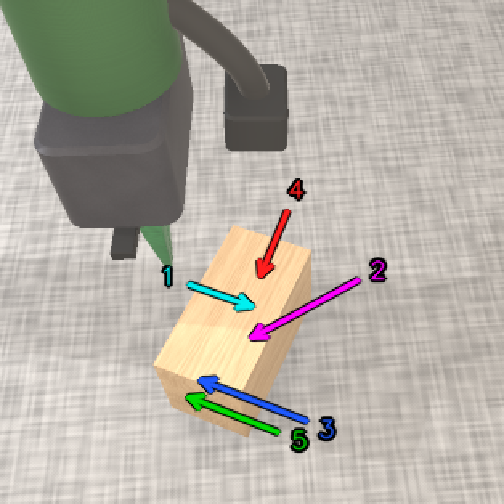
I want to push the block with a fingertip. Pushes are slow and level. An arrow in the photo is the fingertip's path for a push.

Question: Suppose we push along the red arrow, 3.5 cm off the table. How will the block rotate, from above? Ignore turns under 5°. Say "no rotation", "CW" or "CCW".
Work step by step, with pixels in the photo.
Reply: The push goes from (287, 211) to (260, 275).
In the photo, it goes mostly down.
The center of mass is at (240, 329).
The push's line passes through the center of mass.
Pushing down, through the center of mass, slides it with almost no turn.
Answer: no rotation
